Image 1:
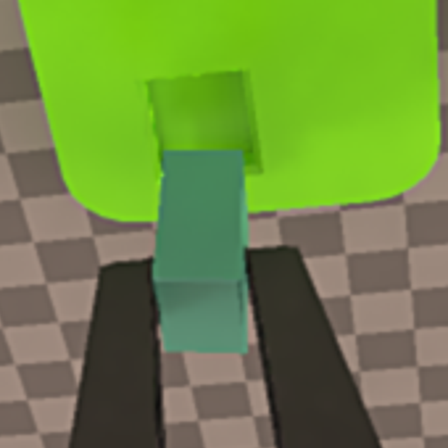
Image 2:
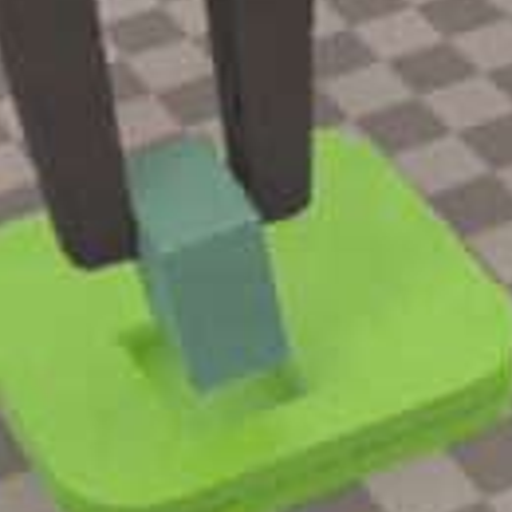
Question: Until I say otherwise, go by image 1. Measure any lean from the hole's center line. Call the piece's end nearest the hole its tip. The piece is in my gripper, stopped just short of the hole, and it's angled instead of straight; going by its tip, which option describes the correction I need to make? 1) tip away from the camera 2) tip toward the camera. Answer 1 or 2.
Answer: 1
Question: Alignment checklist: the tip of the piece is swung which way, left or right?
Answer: right
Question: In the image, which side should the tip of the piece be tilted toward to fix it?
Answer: Left
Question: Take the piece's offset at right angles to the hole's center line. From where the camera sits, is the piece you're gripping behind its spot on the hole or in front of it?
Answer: Behind
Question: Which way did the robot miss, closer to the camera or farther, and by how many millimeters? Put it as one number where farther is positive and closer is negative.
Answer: +4.2 mm
